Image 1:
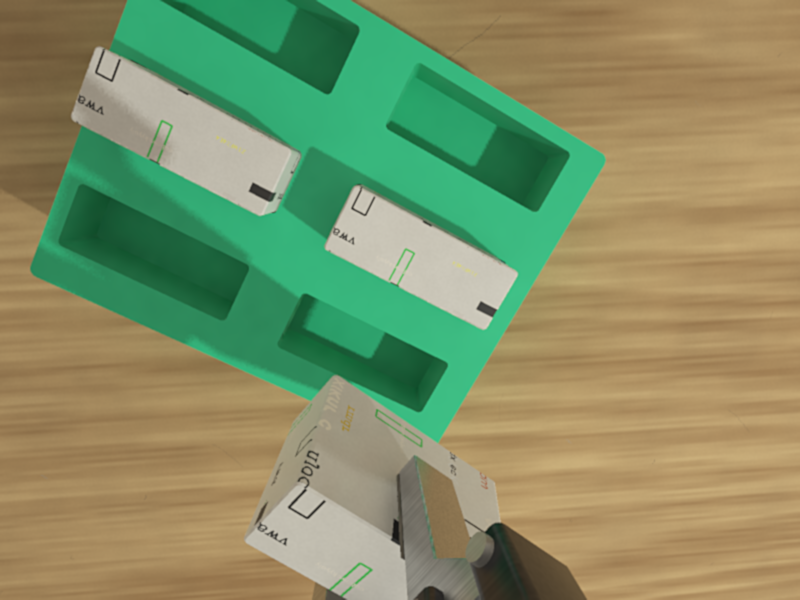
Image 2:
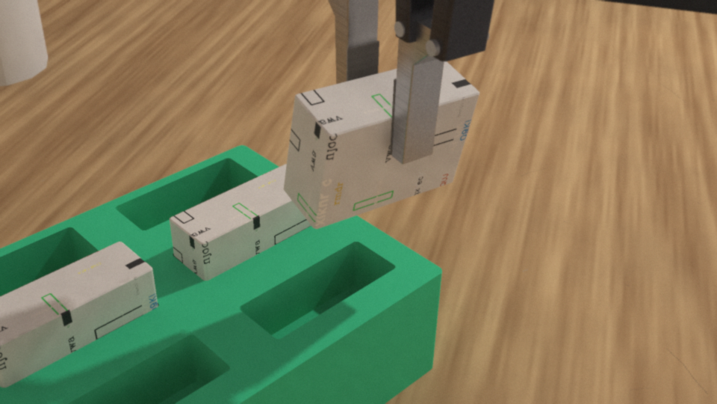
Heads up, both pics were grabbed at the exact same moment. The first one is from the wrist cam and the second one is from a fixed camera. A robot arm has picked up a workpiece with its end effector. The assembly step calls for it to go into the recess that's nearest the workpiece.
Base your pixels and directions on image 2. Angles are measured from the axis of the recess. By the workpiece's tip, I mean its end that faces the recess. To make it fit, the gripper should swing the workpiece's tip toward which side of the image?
Right

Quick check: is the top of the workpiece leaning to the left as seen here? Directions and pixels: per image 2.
No.

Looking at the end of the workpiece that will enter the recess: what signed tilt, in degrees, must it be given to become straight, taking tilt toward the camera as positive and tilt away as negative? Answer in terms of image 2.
9°

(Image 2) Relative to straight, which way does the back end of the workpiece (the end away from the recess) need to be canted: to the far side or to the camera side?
Far side

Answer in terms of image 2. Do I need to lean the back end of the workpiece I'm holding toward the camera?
No.

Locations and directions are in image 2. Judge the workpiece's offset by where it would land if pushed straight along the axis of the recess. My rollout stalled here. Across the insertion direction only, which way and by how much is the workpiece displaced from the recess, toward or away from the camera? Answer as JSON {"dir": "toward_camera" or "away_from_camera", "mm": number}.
{"dir": "away_from_camera", "mm": 5.4}

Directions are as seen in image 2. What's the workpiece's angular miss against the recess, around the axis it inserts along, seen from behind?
10 degrees clockwise

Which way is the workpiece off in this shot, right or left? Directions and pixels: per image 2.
It's off to the right.

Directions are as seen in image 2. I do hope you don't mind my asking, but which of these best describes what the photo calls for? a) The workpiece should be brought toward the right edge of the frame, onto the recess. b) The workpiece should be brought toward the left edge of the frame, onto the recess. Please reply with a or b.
b
